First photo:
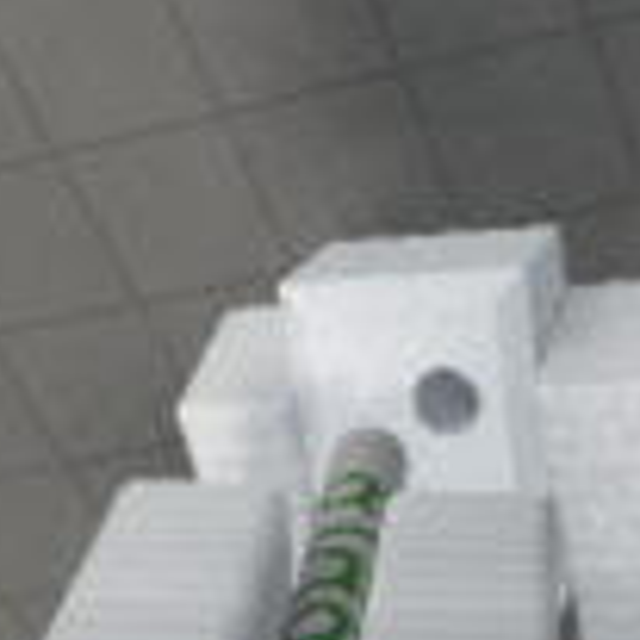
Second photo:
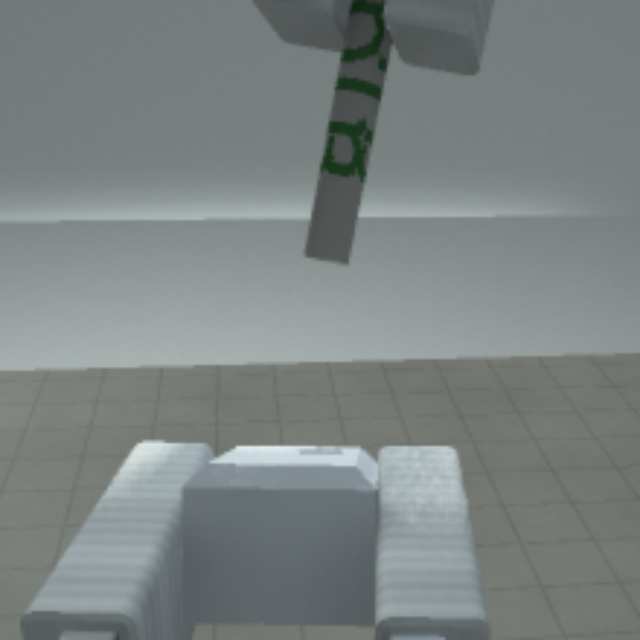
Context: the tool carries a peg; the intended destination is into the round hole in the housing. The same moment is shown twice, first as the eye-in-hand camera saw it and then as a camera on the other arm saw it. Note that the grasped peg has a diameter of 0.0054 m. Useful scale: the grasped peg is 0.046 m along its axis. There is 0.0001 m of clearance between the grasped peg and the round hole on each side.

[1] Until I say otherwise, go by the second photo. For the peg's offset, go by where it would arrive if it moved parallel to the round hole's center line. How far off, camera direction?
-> 2 mm too far from the camera.

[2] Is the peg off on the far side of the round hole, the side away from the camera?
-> Yes

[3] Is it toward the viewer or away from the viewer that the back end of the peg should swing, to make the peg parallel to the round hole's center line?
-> Away

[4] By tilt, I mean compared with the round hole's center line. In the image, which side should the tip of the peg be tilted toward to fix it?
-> Right

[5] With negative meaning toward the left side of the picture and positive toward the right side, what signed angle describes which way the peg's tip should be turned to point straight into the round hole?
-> +11°

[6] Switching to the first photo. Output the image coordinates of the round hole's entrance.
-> (446, 401)

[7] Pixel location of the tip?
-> (370, 463)

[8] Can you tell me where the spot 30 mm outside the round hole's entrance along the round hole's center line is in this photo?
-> (339, 537)

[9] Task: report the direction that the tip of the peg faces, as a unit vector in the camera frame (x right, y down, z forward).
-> [0.02, -0.45, 0.89]

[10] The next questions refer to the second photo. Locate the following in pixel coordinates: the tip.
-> (325, 260)

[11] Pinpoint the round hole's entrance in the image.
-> (320, 451)

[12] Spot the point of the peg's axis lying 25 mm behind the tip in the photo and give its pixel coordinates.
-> (369, 36)

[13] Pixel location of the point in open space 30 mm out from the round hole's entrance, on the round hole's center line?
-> (321, 190)

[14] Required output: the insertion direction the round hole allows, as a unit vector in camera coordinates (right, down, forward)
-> [-0.01, 0.98, 0.18]

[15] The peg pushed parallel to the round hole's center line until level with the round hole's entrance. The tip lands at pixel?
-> (324, 449)

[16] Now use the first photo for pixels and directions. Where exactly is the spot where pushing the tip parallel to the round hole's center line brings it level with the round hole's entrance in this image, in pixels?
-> (447, 370)
